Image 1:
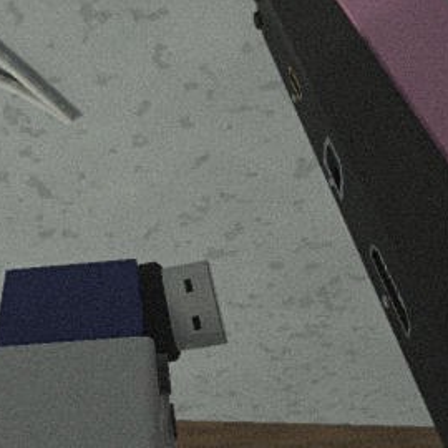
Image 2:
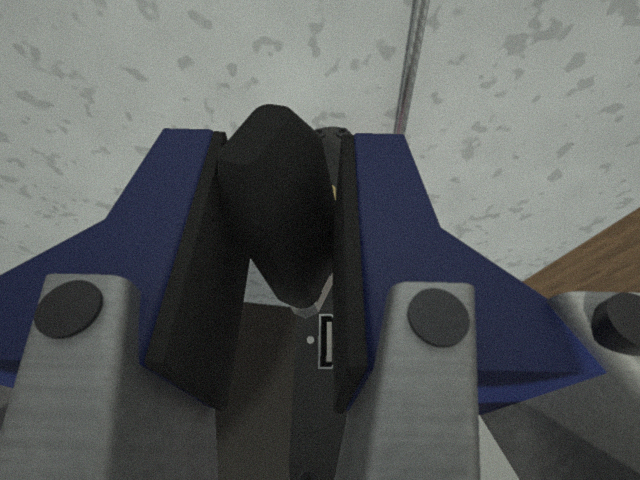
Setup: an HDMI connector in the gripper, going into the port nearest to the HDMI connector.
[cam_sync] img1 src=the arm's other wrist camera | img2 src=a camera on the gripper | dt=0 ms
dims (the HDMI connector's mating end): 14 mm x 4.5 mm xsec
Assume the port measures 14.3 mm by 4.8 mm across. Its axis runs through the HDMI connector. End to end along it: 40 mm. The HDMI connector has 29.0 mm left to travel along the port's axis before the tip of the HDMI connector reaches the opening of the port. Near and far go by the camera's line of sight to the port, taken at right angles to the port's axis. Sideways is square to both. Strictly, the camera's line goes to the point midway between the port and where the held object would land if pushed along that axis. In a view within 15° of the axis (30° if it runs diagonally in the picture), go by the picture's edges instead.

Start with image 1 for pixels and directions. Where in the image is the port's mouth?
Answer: (389, 285)
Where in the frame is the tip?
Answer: (217, 300)
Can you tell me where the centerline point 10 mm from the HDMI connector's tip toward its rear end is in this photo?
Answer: (163, 310)
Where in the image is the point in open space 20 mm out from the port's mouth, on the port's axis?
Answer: (270, 299)
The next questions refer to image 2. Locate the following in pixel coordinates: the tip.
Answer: (319, 288)
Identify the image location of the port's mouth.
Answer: (329, 340)
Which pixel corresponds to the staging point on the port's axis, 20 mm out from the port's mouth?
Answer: (325, 312)
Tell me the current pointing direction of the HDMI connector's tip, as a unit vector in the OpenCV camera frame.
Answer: [0.18, 0.56, 0.81]
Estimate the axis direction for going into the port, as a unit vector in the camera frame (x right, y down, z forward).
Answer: [0.06, 0.57, 0.82]
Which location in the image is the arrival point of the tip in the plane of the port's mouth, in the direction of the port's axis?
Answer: (325, 334)
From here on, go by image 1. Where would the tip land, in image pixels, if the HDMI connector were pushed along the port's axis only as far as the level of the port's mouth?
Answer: (385, 280)
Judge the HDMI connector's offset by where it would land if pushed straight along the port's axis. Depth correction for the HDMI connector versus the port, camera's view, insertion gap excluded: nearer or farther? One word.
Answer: nearer
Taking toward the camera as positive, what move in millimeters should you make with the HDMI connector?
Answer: 1.5 mm
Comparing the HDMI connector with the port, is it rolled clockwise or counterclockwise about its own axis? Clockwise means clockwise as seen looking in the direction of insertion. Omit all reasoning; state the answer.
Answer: Clockwise
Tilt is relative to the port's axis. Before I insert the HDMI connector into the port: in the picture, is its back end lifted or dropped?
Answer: Dropped
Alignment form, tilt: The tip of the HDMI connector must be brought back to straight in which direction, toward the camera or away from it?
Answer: The tip must be brought back 6° away from the camera.
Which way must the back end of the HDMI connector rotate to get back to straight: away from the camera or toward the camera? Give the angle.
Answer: Toward the camera, 6°
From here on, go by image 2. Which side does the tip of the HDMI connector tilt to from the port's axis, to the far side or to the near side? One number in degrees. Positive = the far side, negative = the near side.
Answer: -1
